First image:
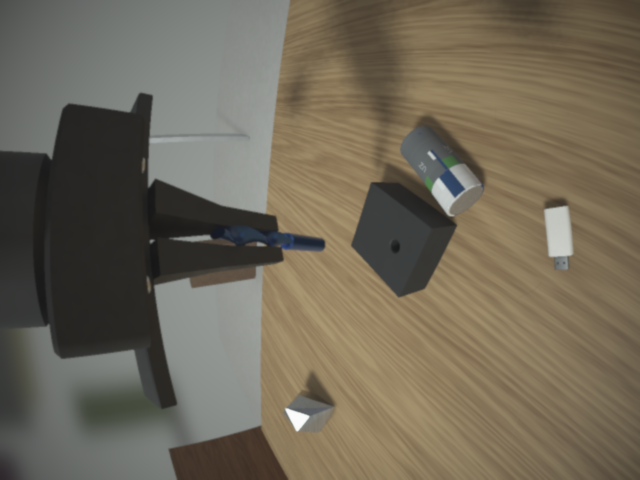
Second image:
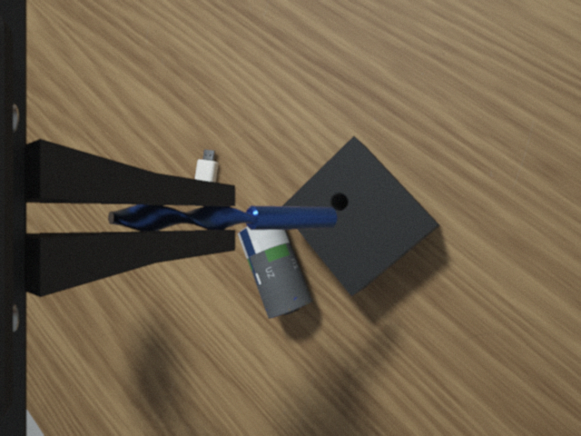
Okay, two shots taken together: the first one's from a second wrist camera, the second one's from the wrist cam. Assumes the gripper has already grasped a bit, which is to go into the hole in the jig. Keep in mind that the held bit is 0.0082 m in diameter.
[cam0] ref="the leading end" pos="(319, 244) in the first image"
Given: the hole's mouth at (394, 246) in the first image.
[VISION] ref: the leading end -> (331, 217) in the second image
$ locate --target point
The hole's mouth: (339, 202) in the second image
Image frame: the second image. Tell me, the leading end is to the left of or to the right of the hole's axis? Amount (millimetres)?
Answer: Right, 10 mm
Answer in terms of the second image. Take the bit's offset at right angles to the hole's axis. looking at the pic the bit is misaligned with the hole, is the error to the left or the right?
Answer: to the right
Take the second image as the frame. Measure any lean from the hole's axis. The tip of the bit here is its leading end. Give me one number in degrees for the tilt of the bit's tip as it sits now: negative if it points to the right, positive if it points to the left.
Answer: -33.6°
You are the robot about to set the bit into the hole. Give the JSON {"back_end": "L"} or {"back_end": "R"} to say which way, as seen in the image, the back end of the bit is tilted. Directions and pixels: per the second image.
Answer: {"back_end": "L"}
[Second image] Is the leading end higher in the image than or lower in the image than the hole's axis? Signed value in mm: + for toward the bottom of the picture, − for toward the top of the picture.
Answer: +9
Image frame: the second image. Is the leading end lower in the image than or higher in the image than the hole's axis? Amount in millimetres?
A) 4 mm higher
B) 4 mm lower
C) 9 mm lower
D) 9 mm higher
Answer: C
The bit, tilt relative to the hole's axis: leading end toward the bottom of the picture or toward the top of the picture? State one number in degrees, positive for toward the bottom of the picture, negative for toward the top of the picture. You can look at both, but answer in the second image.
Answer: -0.9
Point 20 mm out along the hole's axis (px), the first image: (370, 250)
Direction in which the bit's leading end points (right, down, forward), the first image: [0.46, 0.06, 0.89]
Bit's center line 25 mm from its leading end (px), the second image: (274, 217)
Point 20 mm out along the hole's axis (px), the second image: (326, 199)
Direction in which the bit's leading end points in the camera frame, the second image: [0.83, 0.00, 0.55]
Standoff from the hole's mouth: 46 mm
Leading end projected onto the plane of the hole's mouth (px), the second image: (359, 220)
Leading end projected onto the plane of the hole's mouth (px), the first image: (381, 236)
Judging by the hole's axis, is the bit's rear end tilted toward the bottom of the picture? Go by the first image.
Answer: No
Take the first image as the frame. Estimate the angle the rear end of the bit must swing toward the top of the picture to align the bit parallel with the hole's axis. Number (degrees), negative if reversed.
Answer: -5.5
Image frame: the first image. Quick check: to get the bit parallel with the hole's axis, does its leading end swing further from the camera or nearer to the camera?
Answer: Nearer
